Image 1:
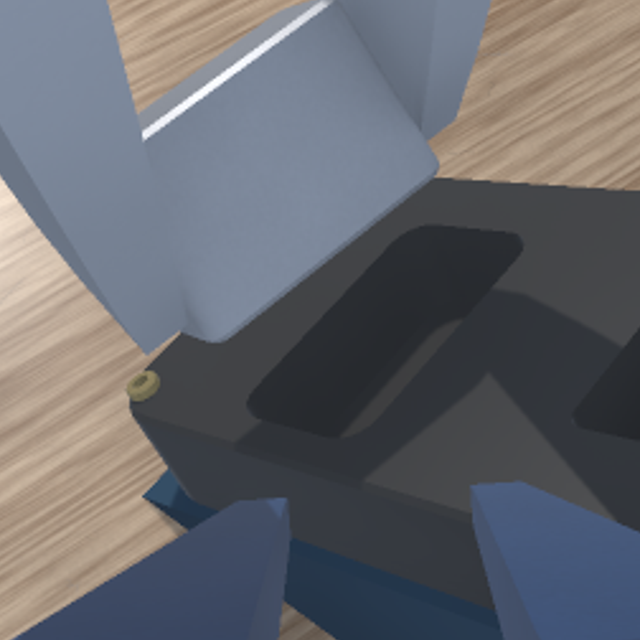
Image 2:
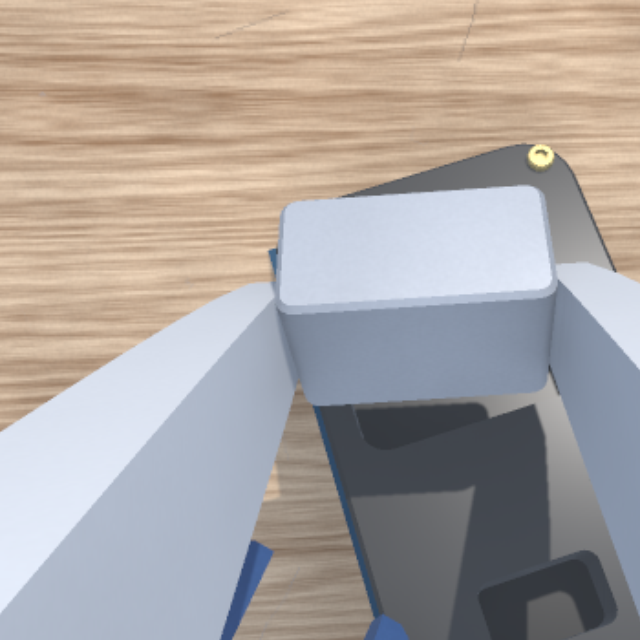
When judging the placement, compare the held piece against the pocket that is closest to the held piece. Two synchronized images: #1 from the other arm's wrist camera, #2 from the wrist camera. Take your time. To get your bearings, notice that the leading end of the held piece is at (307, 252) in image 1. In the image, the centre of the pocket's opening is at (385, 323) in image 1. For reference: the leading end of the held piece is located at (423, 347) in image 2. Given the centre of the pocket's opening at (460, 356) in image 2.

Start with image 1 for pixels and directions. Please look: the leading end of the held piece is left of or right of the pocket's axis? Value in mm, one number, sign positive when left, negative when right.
4.6
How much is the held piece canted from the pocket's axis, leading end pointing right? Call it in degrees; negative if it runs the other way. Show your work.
Leading end at (307, 252)
20 mm back along its center line: (223, 126)
If it were straight, that would be at (239, 128)
The difference has a component of 13.4 px left
At about 7.88 px/mm, that's 13.4 / 7.88 = 1.7 mm
Its tail end leans asin(1.7 / 20) = 5° that way, so its leading end points right
Answer: 5
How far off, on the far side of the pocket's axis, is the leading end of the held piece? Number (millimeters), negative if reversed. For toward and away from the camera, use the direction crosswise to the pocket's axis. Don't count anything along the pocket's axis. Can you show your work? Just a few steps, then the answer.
Image 1: leading end at (307, 252), pocket at (385, 323)
Image 2: leading end at (423, 347), pocket at (460, 356)
Let g be the gap along the axis, d the offset away from image 1's camera, and s the offset to the right in image 1
s ≈ -4.6 mm
In image 1 it looks 13.2 mm out along the axis: 0.85 g + 0.53 d + 0.01 s = 13.2
In image 2 it looks 1.4 mm out along the axis: 0.31 g + 0.92 d - 0.23 s = 1.4
Solving: g = 19.4 mm, d = -6.2 mm
Answer: -6.2
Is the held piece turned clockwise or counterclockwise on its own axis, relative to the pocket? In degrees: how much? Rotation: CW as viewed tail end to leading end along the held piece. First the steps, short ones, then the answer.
Across its leading end, its midline runs from (199, 336) to (411, 171)
Matched to the pocket, that would run from (213, 337) to (393, 173)
So it's rolled about 15° clockwise
Answer: Clockwise, 15°
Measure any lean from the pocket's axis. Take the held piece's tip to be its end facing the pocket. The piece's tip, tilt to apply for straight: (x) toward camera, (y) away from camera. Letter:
y
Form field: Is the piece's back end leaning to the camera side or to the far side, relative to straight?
The back end leans 14° to the far side.
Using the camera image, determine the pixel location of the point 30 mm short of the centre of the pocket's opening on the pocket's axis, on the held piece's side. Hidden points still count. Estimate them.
(294, 154)
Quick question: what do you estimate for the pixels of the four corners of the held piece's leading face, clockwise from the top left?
(179, 329), (383, 171), (442, 170), (221, 344)
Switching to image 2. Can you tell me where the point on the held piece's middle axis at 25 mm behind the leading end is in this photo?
(414, 251)
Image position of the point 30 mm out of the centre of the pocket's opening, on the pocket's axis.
(460, 296)
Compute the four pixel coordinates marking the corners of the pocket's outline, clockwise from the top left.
(328, 330), (546, 262), (596, 383), (367, 457)
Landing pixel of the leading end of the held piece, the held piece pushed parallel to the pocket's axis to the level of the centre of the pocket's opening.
(427, 381)
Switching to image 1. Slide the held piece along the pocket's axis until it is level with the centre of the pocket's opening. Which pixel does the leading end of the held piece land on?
(367, 359)
